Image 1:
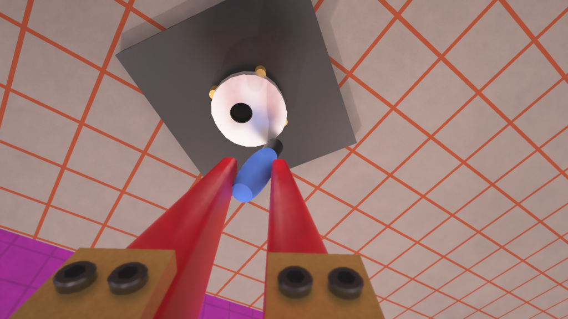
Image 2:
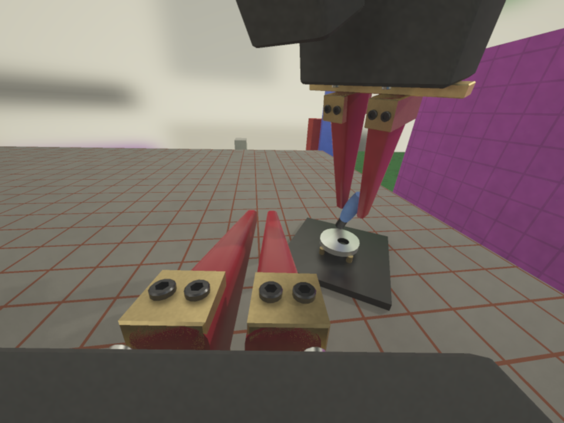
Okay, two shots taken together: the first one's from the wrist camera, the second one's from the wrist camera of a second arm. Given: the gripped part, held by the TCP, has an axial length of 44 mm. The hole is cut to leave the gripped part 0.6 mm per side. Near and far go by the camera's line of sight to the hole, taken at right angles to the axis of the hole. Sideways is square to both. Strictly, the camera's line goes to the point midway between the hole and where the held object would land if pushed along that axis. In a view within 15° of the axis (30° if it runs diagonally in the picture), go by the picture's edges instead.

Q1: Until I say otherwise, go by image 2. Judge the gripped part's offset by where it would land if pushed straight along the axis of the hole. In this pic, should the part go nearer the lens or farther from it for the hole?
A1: Nearer

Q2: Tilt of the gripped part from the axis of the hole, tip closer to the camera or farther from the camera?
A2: farther

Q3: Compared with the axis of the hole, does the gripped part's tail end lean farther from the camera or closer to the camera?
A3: closer

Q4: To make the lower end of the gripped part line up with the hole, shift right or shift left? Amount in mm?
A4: 6.7 mm right

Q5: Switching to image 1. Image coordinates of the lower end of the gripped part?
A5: (275, 145)

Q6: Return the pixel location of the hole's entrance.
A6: (241, 113)

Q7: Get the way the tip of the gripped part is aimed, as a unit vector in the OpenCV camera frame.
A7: [0.28, -0.48, 0.83]

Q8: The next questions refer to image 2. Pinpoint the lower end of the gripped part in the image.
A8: (339, 226)

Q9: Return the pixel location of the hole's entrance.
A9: (343, 241)

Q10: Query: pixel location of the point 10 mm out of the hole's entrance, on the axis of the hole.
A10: (345, 232)

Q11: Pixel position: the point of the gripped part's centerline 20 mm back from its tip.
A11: (348, 213)

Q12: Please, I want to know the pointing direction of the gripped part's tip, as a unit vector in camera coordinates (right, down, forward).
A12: [-0.24, 0.69, 0.69]

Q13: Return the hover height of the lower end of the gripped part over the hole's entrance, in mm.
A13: 1.7

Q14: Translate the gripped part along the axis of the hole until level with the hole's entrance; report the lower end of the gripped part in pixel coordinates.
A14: (338, 227)

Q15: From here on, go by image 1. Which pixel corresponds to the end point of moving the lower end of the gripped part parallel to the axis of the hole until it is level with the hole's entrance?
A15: (275, 144)

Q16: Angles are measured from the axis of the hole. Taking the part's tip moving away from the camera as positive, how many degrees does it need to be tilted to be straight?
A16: -3°

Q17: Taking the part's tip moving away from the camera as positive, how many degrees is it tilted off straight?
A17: 3°
